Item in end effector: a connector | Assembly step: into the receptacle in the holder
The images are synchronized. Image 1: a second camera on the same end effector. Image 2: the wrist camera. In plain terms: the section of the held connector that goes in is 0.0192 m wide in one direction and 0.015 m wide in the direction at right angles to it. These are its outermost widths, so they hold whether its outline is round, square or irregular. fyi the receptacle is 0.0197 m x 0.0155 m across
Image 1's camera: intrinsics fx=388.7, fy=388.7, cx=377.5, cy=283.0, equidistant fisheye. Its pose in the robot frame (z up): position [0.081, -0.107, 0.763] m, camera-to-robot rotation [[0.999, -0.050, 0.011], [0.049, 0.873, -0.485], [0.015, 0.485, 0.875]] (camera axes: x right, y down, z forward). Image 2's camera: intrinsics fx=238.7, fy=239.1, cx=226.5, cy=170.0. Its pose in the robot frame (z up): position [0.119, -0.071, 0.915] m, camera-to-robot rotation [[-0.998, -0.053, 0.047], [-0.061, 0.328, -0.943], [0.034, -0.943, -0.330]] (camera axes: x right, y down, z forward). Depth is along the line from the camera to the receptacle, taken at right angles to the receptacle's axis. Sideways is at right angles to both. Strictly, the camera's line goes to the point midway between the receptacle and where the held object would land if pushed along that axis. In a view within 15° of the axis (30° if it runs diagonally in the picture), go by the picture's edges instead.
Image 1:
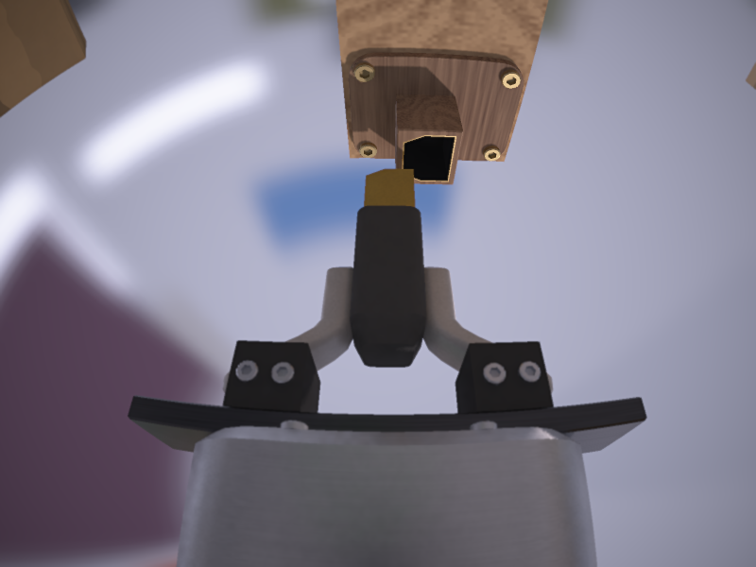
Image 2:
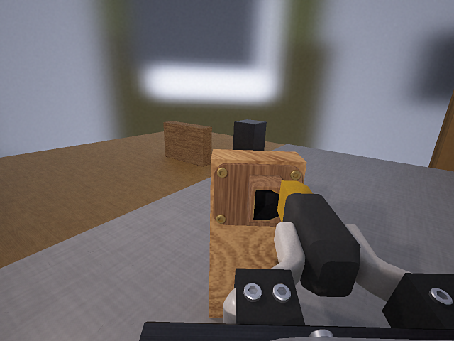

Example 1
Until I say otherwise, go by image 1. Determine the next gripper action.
Tilt the connector's rear end 4 degrees away from the viewer, pivoting on its tip. Shift the connector 13.1 mm to the right and 8.1 mm toward the viewer. Then push it straight in.
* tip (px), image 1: (389, 190)
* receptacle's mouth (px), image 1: (427, 159)
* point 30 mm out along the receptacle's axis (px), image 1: (434, 233)
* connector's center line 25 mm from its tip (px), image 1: (388, 249)
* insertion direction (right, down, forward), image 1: [0.01, -0.87, 0.48]
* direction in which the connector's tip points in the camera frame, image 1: [0.02, -0.84, 0.54]
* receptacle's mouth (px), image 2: (267, 205)
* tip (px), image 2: (292, 196)
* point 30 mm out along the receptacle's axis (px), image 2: (277, 235)
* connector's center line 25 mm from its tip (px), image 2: (306, 222)
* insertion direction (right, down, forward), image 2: [0.00, -0.33, 0.94]
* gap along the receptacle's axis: 5.4 mm
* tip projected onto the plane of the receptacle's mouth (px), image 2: (290, 192)
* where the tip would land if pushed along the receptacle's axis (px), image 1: (389, 178)
